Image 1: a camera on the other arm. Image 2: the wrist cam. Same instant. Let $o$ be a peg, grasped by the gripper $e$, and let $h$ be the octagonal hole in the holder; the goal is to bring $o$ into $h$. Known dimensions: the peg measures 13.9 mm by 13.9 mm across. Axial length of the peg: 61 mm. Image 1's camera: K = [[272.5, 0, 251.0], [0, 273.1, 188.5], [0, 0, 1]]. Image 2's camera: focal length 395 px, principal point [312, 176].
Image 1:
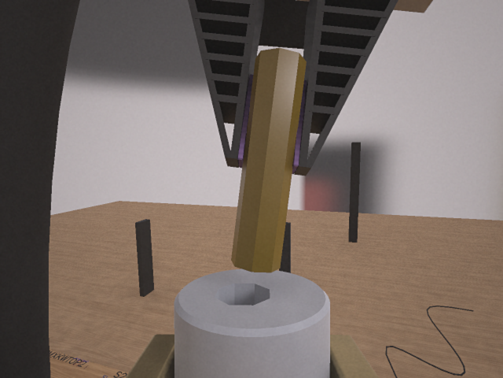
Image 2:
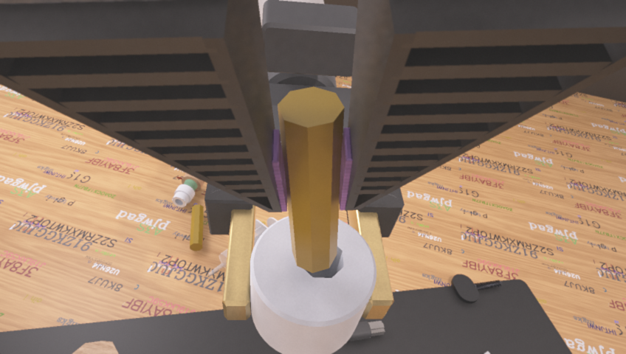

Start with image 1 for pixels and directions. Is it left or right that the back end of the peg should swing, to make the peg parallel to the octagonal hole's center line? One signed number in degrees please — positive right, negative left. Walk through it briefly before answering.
Leading end at [255, 264]
50 mm back along its center line: [275, 97]
If it were straight, that would be at [255, 96]
The difference has a component of 20.5 px right
At about 3.38 px/mm, that's 20.5 / 3.38 = 6.1 mm
Its back end leans asin(6.1 / 50) = 7° that way, so its leading end points left
=> -7

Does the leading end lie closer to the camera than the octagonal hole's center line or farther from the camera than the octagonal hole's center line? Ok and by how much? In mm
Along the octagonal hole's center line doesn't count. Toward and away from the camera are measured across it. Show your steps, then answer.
Image 1: leading end at [255, 264], octagonal hole at [243, 293]
Image 2: leading end at [314, 253], octagonal hole at [321, 257]
Let g be the gap along the axis, d the offset away from image 1's camera, and s the offset to the right in image 1
s ≈ 3.6 mm
In image 1 it looks 8.2 mm out along the axis: 0.93 g + 0.37 d - 0.01 s = 8.2
In image 2 it looks 0.9 mm out along the axis: 0.52 g - 0.82 d - 0.24 s = 0.9
Solving: g = 7.8 mm, d = 2.8 mm
=> 2.8 mm farther
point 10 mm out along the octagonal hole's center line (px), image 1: [243, 259]
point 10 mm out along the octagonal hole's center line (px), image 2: [325, 242]
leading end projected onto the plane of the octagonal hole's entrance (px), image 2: [311, 264]
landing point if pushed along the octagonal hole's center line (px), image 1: [255, 289]
